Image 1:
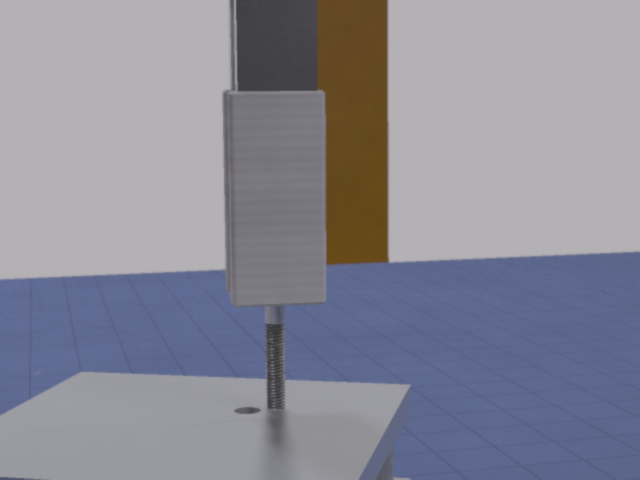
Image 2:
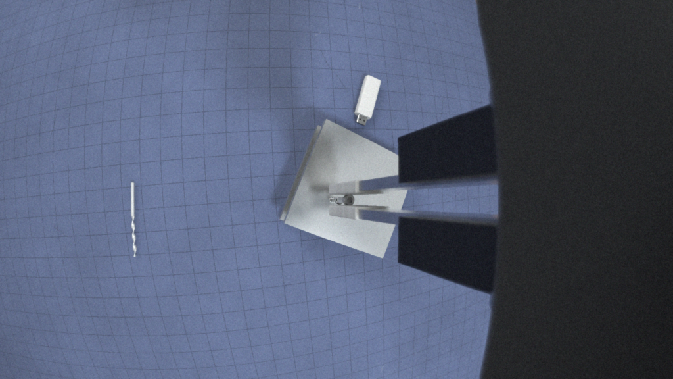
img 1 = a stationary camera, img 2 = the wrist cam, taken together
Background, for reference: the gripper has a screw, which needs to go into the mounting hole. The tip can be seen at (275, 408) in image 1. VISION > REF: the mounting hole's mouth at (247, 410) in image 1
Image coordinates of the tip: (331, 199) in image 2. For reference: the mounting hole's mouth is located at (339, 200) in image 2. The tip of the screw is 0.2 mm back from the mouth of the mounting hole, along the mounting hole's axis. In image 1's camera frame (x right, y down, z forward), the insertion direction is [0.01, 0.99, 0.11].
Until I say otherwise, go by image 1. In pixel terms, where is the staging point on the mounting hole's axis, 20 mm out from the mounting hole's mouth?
(245, 310)

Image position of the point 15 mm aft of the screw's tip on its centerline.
(275, 334)

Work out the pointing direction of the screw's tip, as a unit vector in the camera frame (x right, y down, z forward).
[0.01, 0.99, 0.16]

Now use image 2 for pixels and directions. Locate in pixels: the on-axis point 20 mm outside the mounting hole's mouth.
(350, 202)

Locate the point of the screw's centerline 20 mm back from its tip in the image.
(341, 200)

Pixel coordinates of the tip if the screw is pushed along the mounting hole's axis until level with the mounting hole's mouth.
(331, 199)

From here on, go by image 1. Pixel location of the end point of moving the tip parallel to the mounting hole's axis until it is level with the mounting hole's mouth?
(275, 409)

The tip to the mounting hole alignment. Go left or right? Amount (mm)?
5.6 mm left

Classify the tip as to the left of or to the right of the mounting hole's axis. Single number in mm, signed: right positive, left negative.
+5.6

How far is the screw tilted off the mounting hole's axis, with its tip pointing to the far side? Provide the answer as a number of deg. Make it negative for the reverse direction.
+2.7

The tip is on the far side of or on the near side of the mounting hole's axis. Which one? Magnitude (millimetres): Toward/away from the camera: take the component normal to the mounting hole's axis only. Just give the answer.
0.1 mm to the far side
